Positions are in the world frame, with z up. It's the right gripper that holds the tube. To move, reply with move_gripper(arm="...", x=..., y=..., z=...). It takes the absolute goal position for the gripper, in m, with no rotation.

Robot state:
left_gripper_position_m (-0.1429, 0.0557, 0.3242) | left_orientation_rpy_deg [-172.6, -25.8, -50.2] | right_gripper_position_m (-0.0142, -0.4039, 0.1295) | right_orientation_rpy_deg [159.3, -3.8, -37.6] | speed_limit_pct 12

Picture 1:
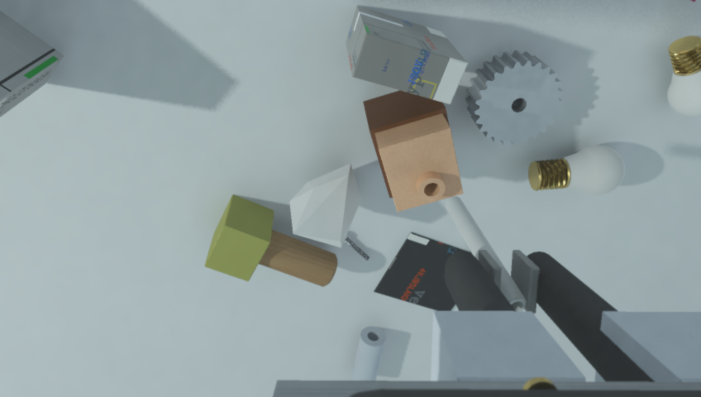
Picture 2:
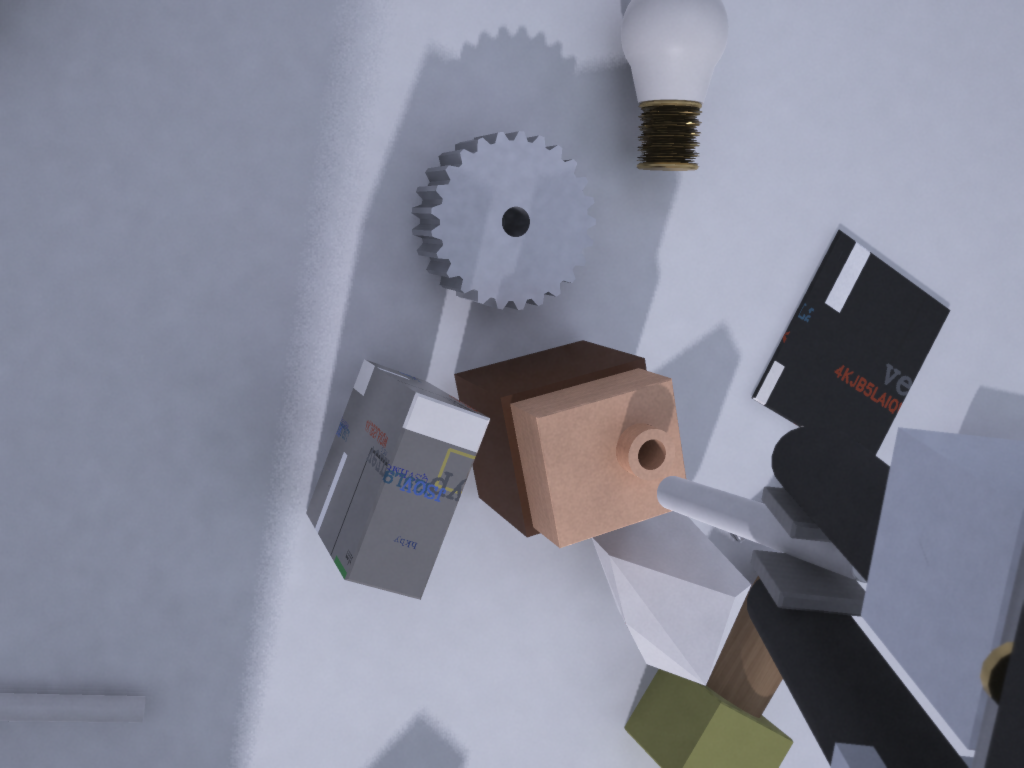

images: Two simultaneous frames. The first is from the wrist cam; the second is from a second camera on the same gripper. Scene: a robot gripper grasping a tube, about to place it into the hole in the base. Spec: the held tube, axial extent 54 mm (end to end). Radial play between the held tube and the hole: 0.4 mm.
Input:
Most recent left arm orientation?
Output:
[-172.6, -25.8, -50.2]
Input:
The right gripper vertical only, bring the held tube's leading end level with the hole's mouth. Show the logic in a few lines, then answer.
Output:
Now at (-0.0142, -0.4039, 0.1295)
Move by (0.0000, 0.0000, -0.0328)
x: -0.0142 + 0.0000 = -0.0142
y: -0.4039 + 0.0000 = -0.4039
z: 0.1295 - 0.0328 = 0.0967
Answer: move_gripper(arm="right", x=-0.0142, y=-0.4039, z=0.0967)
